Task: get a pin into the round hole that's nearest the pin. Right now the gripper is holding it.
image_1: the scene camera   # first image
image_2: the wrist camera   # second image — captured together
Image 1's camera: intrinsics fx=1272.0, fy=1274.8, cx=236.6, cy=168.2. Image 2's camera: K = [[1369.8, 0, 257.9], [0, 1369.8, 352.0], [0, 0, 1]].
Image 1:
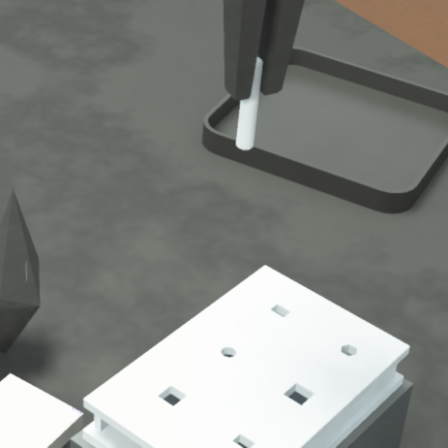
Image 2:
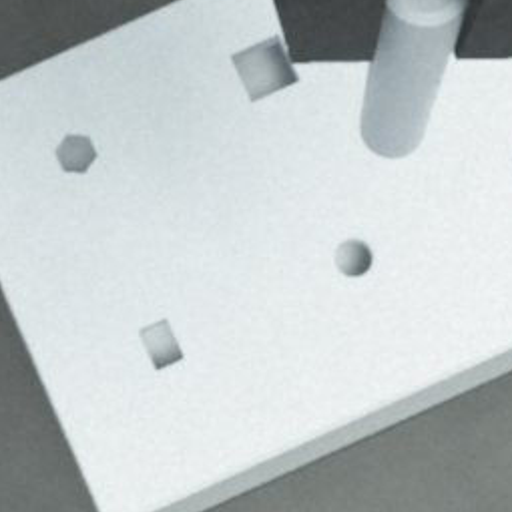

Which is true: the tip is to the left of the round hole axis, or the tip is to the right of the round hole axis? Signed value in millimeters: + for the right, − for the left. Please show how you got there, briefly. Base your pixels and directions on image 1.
Tip at (244, 146), round hole at (228, 351)
Gap along the axis ≈ 86.7 mm
Pushed straight in, it lands at (224, 344)
Its miss has a component of 5.5 px to the left
Scale that way ≈ 2.74 px/mm
Offset = 5.5 / 2.74 = 2.0 mm
Final answer: -2.0
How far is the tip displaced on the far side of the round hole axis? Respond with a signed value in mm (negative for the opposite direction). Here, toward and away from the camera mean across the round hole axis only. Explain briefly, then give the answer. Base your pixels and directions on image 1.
Tip at (244, 146), round hole at (228, 351)
Gap along the axis ≈ 86.7 mm
Pushed straight in, it lands at (224, 344)
Its miss has a component of 5.7 px further from the camera
Scale that way ≈ 1.85 px/mm
Offset = 5.7 / 1.85 = 3.1 mm
Final answer: 3.1
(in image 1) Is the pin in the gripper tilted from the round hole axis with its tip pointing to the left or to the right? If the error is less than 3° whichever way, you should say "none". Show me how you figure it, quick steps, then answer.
Tip at (244, 146)
10 mm back along its center line: (247, 120)
If it were straight, that would be at (247, 120)
The difference has a component of 0.2 px to the right
At about 3.1 px/mm, that's 0.2 / 3.1 = 0.1 mm
Its top leans asin(0.1 / 10) = 1° that way, so its tip points to the left
Final answer: none
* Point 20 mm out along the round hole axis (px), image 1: (233, 309)
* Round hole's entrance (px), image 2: (353, 257)
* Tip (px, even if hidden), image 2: (391, 128)
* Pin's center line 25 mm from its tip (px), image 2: (416, 23)
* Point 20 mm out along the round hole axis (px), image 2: (358, 232)
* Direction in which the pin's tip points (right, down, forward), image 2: [0.03, 0.12, 0.99]
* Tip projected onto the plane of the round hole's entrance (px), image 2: (354, 281)
